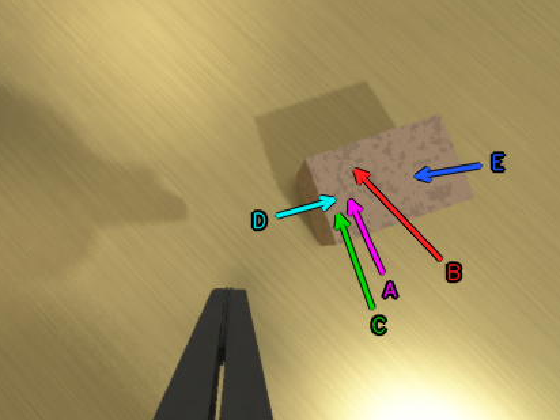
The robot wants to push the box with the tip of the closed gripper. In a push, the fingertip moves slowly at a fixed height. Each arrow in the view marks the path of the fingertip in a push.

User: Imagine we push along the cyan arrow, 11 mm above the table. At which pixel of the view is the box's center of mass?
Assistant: (374, 185)

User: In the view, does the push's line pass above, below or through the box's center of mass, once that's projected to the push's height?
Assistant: Through it

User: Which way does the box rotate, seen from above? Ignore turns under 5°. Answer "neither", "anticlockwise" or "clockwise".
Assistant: neither
